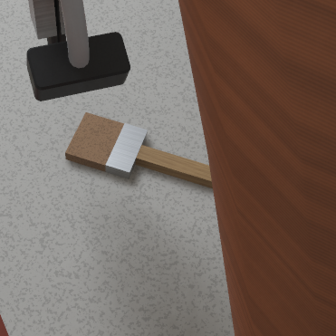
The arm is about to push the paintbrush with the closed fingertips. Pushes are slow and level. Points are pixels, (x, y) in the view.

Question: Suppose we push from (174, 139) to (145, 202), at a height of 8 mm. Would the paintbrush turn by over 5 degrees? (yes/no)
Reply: yes

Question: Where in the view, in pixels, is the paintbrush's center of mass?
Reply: (140, 155)

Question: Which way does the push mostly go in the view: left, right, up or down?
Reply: down
